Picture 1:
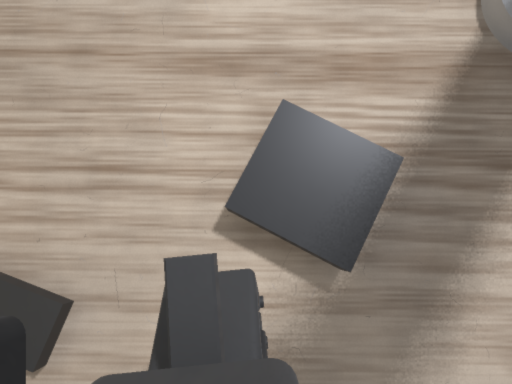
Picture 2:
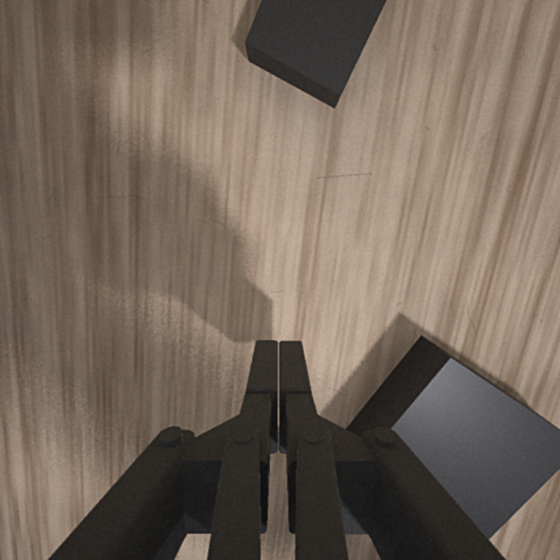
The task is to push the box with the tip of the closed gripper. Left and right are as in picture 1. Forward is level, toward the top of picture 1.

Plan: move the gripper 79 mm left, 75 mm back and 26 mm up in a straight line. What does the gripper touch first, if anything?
Nothing
